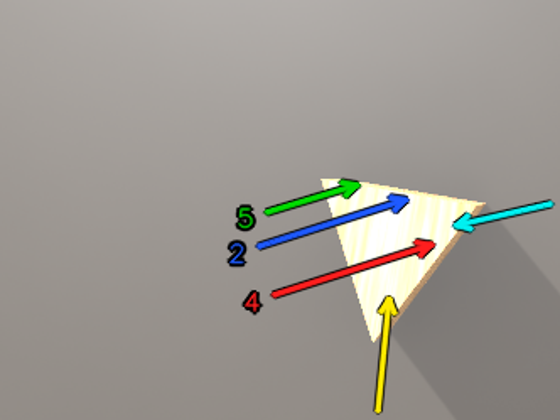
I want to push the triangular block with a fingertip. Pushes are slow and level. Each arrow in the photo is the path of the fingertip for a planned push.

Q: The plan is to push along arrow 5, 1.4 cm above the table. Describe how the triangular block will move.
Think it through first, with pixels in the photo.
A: The push goes from [267, 212] to [356, 185].
In the photo, it goes mostly right.
The center of mass is at [397, 239].
The push's line passes above the center of mass.
Pushing right, above the center of mass, turns it clockwise.
Answer: It slides, and turns clockwise by about 35° (seen from above).
